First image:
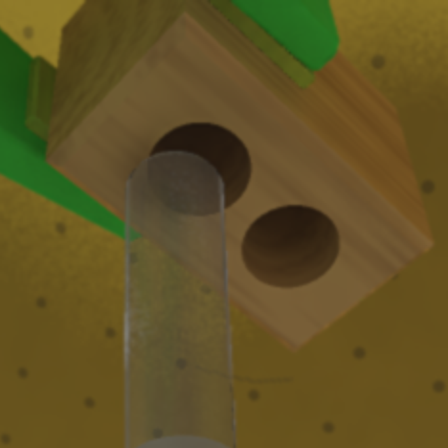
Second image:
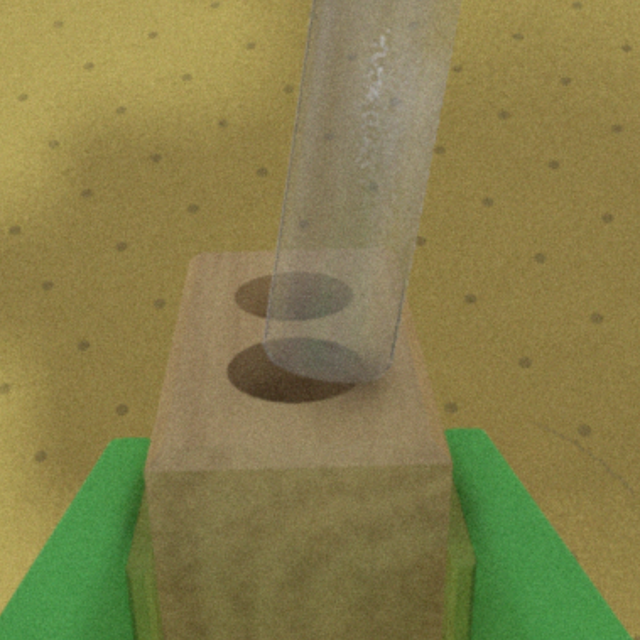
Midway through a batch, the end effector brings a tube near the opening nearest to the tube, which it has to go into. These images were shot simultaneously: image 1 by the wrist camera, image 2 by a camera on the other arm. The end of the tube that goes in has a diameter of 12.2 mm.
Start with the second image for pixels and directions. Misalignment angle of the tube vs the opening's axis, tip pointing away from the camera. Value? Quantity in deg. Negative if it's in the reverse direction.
-10
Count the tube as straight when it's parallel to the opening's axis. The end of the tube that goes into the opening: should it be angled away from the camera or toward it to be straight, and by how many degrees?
Away from the camera, 10°
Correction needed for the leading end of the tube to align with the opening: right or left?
Left
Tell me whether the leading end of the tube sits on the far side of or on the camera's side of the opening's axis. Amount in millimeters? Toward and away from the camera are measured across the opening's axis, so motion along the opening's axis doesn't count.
Camera's side, 2 mm
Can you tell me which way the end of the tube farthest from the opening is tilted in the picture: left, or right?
Right
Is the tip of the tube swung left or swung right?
It's swung left.
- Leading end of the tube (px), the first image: (174, 183)
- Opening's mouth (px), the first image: (199, 170)
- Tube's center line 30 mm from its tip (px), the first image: (179, 383)
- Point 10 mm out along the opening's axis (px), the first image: (201, 216)
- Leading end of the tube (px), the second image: (326, 362)
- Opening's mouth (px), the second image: (296, 368)
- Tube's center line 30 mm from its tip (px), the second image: (382, 23)
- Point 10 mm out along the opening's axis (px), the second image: (293, 270)
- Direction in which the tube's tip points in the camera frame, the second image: [-0.15, 0.94, 0.32]
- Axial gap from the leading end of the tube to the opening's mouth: 1 mm
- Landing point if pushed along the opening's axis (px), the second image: (326, 375)
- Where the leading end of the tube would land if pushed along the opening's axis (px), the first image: (174, 177)
